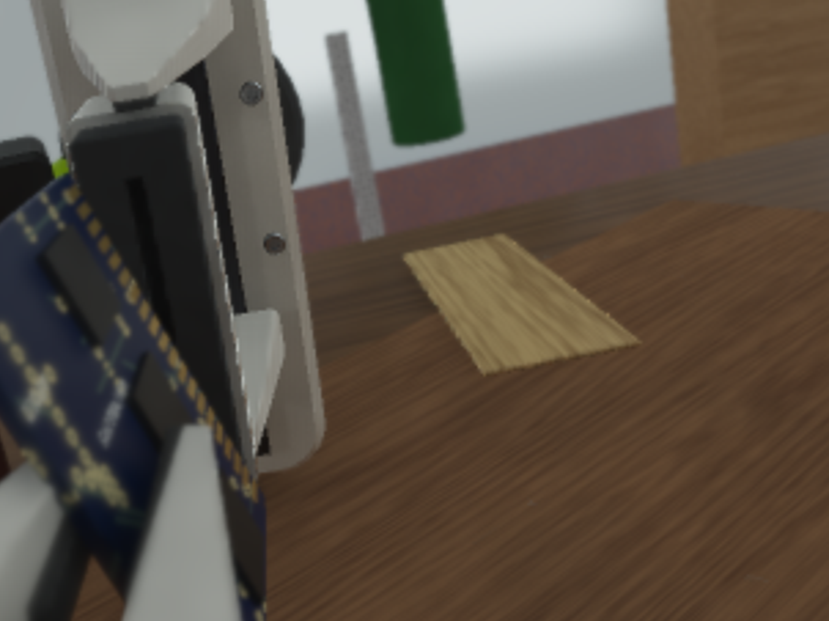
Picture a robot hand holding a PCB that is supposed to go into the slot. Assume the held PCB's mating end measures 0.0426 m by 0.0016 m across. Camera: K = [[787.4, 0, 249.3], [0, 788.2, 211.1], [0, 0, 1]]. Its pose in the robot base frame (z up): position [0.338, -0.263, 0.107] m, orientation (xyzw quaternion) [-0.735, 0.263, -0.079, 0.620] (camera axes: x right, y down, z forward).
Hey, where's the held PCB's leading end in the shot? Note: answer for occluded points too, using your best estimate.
(165, 346)
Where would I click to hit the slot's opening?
(167, 343)
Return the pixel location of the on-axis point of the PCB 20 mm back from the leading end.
(136, 446)
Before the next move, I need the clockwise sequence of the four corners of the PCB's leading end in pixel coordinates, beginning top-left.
(56, 180), (69, 173), (264, 495), (252, 501)
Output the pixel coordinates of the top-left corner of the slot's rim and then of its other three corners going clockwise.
(125, 181), (142, 178), (204, 485), (189, 488)
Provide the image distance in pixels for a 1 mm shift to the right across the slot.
8.0
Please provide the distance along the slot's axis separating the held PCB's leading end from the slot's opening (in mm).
12.9 mm
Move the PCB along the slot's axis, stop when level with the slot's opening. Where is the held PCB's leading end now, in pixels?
(168, 298)
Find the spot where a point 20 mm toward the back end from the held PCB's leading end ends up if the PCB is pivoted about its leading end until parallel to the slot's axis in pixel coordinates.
(159, 455)
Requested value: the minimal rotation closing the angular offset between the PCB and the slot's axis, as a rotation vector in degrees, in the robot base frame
[3, -2, 5]
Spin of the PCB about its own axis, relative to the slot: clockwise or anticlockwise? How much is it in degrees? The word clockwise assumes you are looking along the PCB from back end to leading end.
anticlockwise, 20 degrees
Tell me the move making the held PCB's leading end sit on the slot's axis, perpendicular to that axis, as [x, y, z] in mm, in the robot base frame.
[-1.2, 1.1, -5.8]
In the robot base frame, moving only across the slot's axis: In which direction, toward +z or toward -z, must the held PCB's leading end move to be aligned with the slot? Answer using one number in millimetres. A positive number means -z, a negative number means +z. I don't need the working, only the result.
5.8
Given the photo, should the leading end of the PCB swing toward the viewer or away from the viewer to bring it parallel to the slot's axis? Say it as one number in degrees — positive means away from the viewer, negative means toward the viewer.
-2
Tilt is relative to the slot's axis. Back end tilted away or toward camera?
toward
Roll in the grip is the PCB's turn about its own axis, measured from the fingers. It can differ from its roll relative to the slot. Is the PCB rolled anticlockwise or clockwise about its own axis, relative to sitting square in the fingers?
anticlockwise
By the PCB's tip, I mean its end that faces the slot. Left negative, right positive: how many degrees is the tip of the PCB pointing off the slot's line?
5°
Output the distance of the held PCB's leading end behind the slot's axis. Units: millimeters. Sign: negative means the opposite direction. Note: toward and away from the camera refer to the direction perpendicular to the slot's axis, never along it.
-6.0
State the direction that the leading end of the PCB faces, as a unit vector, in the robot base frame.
[0.52, 0.86, 0.02]
